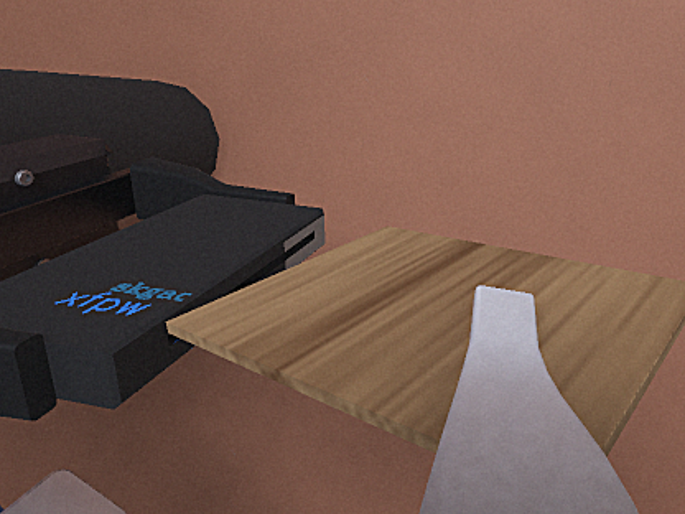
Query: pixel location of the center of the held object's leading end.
(297, 269)
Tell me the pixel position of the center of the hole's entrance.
(255, 277)
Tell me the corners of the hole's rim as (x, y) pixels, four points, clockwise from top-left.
(167, 335), (314, 231), (314, 238), (169, 346)
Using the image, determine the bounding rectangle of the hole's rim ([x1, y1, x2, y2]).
[167, 231, 314, 346]
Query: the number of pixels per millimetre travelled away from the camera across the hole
2.0
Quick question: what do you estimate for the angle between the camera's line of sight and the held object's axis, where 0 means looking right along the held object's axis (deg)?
40.0 degrees
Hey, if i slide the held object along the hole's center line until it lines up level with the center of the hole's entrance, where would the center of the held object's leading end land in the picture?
(230, 260)
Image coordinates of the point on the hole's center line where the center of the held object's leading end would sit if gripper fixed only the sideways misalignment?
(318, 286)
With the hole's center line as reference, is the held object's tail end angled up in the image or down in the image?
Down
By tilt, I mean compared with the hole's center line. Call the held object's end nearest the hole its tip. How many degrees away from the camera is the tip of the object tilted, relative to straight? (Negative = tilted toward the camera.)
22.1°
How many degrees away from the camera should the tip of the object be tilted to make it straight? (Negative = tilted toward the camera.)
-22.1°
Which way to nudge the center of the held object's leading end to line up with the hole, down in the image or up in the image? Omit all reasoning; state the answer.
Down
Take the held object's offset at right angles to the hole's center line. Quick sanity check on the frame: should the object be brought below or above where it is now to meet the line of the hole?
Below
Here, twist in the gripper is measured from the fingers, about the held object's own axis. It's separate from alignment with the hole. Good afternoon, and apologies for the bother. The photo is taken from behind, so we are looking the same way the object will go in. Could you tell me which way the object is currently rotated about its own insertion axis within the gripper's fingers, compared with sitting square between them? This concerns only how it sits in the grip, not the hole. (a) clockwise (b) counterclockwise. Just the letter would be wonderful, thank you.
b
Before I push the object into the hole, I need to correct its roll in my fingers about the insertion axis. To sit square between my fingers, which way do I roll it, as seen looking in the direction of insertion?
Clockwise
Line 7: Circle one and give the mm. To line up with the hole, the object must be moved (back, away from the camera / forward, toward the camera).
Back, away from the camera, 13.2 mm
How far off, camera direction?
13.2 mm too close to the camera.
